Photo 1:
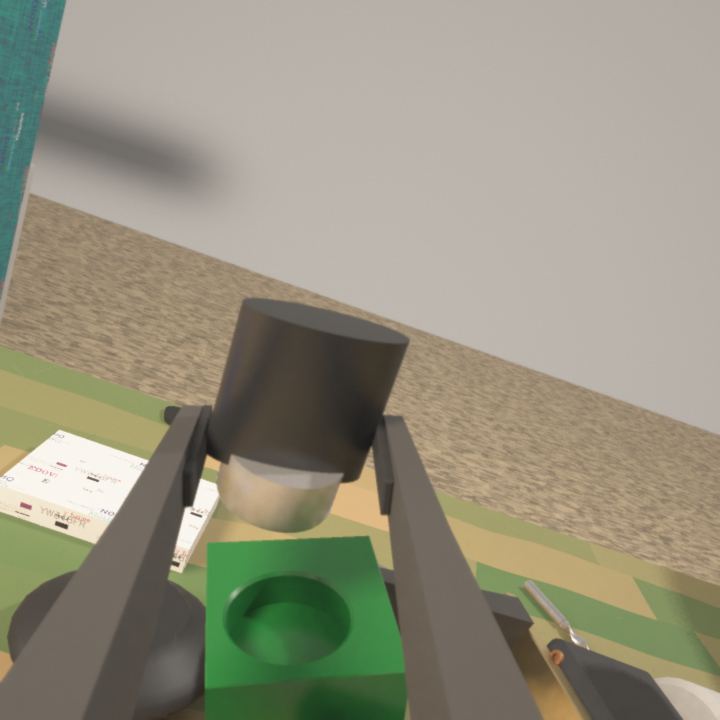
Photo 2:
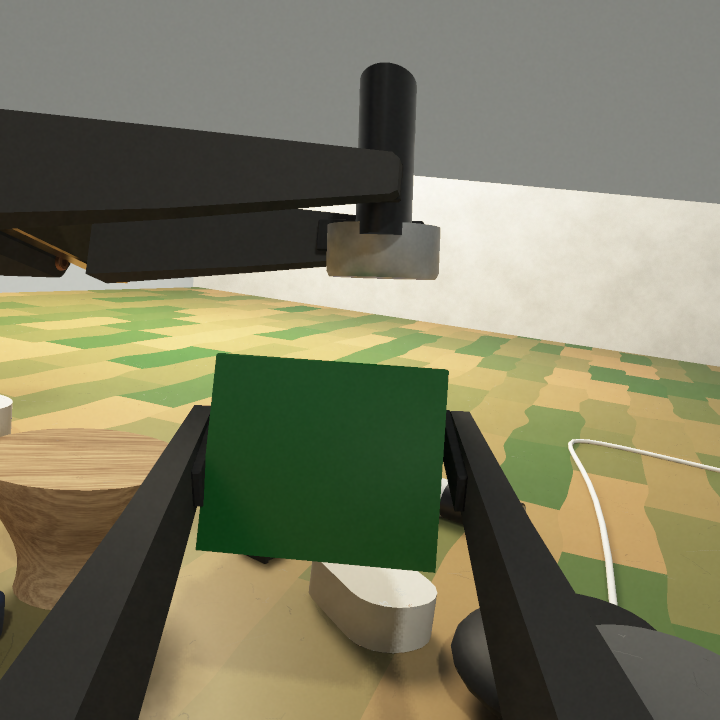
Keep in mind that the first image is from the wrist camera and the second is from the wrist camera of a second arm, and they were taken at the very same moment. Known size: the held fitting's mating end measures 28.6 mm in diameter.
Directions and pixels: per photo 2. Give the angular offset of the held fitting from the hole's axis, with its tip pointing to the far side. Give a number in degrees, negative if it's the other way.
12
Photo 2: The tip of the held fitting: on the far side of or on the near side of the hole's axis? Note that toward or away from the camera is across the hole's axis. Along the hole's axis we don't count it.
Far side
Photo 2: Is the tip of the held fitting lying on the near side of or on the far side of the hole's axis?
Far side
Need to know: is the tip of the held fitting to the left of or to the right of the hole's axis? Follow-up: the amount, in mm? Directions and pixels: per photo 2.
Right, 13 mm
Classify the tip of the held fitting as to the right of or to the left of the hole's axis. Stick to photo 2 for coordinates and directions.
Right
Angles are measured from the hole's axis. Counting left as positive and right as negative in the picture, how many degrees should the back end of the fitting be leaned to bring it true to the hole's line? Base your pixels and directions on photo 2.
-3°
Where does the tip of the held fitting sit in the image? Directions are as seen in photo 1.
(273,496)
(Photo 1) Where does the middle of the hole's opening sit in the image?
(289,614)
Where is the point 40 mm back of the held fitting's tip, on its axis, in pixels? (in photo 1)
(319,350)
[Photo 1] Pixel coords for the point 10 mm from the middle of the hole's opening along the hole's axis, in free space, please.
(291,581)
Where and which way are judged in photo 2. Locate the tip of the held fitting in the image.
(382,277)
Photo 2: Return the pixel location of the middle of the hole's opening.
(323,372)
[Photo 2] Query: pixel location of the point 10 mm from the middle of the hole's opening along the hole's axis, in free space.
(327,332)
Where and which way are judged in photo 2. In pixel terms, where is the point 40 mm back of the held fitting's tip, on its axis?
(387,117)
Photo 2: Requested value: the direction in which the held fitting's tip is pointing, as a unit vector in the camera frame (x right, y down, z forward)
[-0.03, 1.00, 0.09]
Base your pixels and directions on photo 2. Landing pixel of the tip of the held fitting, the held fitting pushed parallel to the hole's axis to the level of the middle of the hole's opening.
(374,378)
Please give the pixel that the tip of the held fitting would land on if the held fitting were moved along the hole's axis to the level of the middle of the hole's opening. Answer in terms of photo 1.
(269,581)
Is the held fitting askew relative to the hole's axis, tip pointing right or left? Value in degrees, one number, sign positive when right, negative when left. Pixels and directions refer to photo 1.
-13
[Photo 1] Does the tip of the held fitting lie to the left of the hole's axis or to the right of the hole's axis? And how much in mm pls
Left, 5 mm
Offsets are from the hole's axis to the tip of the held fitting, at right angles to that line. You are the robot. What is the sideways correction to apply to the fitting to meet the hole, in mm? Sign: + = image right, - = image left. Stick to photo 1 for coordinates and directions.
+5 mm
